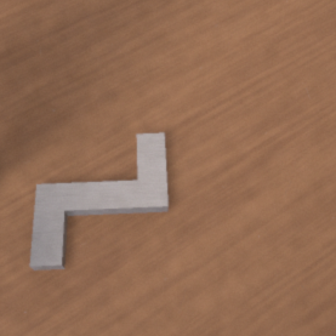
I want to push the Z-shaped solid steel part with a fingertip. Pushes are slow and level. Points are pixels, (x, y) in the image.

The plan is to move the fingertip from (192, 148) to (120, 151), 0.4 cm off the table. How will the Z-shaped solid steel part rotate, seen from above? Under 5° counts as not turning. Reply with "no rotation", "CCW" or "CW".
CCW
